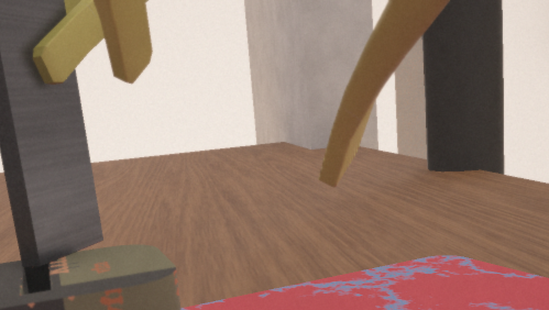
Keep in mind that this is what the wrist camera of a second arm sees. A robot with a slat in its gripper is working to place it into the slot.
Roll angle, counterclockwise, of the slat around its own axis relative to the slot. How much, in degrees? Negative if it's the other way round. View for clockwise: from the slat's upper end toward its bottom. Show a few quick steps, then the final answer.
Across its bottom, its midline runs from (57, 253) to (74, 252)
Matched to the slot, that would run from (55, 254) to (76, 251)
So it's rolled about 37° clockwise
So: -37
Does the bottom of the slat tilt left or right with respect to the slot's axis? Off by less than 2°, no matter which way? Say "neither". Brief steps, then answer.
Bottom at (65, 252)
50 mm back along its center line: (31, 57)
If it were straight, that would be at (34, 57)
The difference has a component of 3.2 px left
At about 4.14 px/mm, that's 3.2 / 4.14 = 0.8 mm
Its upper end leans asin(0.8 / 50) = 1° that way, so its bottom points right
So: neither
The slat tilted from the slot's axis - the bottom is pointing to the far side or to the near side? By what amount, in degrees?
1° to the near side
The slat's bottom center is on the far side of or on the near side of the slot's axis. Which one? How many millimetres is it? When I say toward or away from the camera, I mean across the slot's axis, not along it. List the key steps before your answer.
Bottom at (65, 252), slot at (36, 276)
Gap along the axis ≈ 0.2 mm
Pushed straight in, it lands at (66, 253)
Its miss has a component of 18.0 px to the far side
Scale that way ≈ 0.81 px/mm
Offset = 18.0 / 0.81 = 22.2 mm
So: 22.2 mm to the far side
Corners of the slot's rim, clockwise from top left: (23, 265), (48, 262), (51, 289), (21, 294)
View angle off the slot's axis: 78°
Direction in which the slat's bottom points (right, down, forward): [0.12, 0.97, 0.22]
